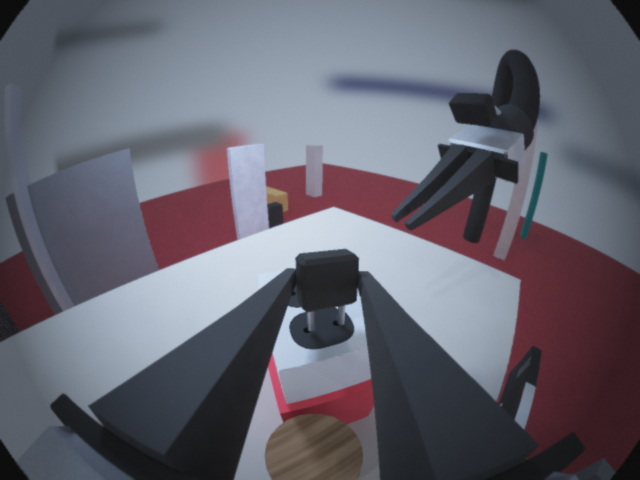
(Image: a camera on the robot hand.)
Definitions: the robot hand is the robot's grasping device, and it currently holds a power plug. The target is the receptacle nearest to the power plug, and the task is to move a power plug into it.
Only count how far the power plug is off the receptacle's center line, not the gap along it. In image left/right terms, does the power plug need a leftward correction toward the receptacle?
Yes
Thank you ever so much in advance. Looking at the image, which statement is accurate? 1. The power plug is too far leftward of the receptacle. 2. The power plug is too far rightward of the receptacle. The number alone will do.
2
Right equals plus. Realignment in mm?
-2.9 mm
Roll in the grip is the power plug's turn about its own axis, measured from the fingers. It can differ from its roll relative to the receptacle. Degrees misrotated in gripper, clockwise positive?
-23.5°
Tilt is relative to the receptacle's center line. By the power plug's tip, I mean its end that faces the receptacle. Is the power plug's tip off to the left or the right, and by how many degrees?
The right, 1.6°
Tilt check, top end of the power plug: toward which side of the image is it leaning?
Left
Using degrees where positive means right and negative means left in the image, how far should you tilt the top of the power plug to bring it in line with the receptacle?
1.6°
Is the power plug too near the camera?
Yes
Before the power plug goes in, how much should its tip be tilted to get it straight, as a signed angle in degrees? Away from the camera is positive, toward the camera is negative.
+14.3°
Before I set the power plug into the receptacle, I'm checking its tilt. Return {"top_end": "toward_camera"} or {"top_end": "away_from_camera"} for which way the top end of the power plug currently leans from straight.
{"top_end": "away_from_camera"}
